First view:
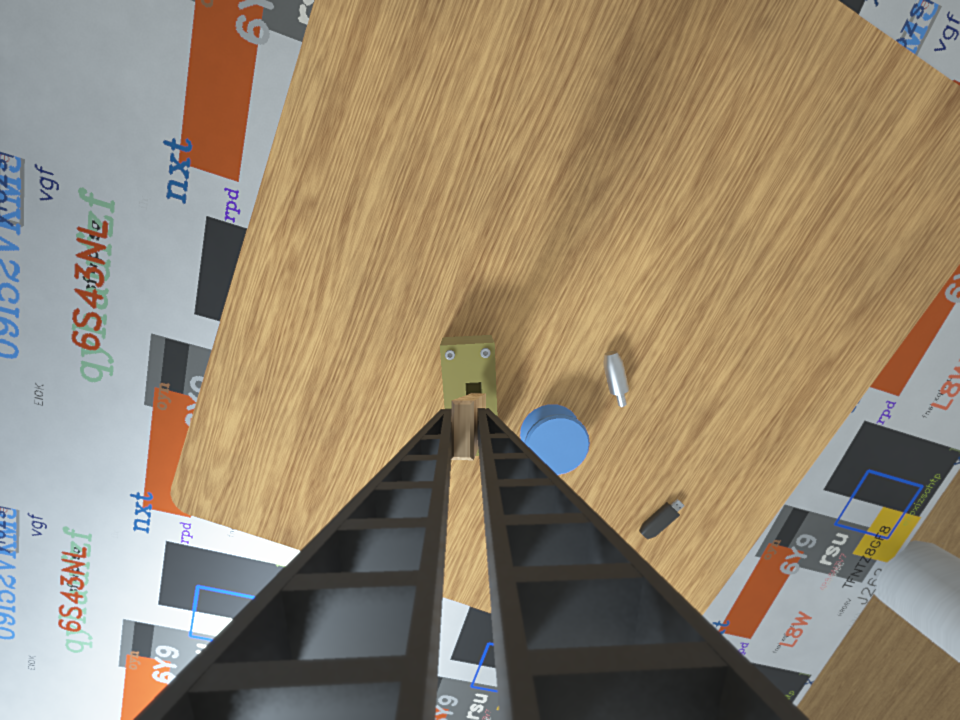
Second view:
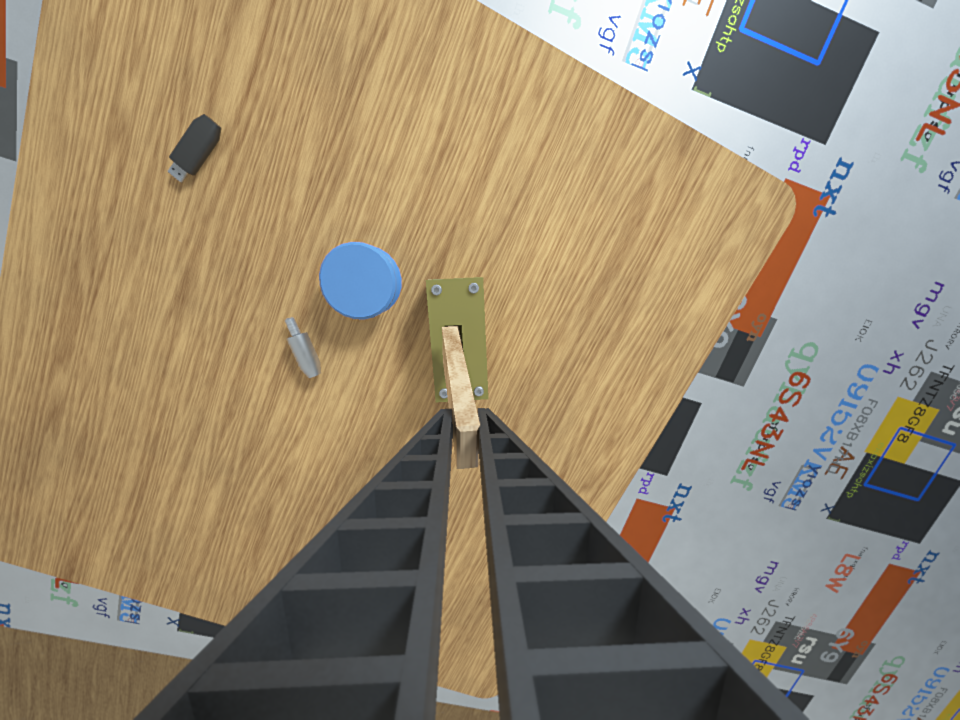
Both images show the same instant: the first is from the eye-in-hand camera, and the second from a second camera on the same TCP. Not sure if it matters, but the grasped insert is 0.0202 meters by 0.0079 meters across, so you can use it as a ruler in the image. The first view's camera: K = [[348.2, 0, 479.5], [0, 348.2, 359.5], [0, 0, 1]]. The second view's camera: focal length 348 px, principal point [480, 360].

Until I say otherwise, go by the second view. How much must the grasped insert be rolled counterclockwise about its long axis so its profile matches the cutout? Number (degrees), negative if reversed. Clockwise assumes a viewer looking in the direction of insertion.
+3
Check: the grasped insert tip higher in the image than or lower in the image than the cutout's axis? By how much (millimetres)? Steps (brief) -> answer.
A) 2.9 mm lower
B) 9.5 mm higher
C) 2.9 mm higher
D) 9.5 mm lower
Tip at [449, 342], cutout at [454, 344]
Gap along the axis ≈ 9.7 mm
Pushed straight in, it lands at [450, 339]
Its miss has a component of 5.1 px up in the image
Scale that way ≈ 1.75 px/mm
Offset = 5.1 / 1.75 = 2.9 mm
Answer: C
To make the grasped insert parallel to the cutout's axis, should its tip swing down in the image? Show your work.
Tip at [449, 342]
50 mm back along its center line: [459, 399]
If it were straight, that would be at [444, 366]
The difference has a component of 35.1 px down in the image
At about 2.36 px/mm, that's 35.1 / 2.36 = 14.9 mm
Its tail end leans asin(14.9 / 50) = 17° that way, so its tip points up in the image
Answer: yes
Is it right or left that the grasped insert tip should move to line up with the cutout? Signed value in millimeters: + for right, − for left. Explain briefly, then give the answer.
Tip at [449, 342], cutout at [454, 344]
Gap along the axis ≈ 9.7 mm
Pushed straight in, it lands at [450, 339]
Its miss has a component of 3.8 px left
Scale that way ≈ 1.78 px/mm
Offset = 3.8 / 1.78 = 2.1 mm
Answer: +2.1
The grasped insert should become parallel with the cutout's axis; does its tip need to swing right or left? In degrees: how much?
right, 6 degrees
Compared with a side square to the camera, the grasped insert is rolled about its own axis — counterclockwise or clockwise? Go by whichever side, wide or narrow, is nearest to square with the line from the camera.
clockwise
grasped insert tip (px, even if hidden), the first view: [478, 411]
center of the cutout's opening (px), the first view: [474, 400]
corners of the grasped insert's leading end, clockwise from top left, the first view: [474, 395], [483, 395], [483, 427], [473, 427]
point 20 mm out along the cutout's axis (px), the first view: [475, 413]
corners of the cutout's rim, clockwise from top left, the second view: [444, 325], [461, 324], [464, 362], [447, 363]
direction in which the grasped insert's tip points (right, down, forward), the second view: [-0.15, -0.51, 0.84]
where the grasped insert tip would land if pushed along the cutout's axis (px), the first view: [478, 404]
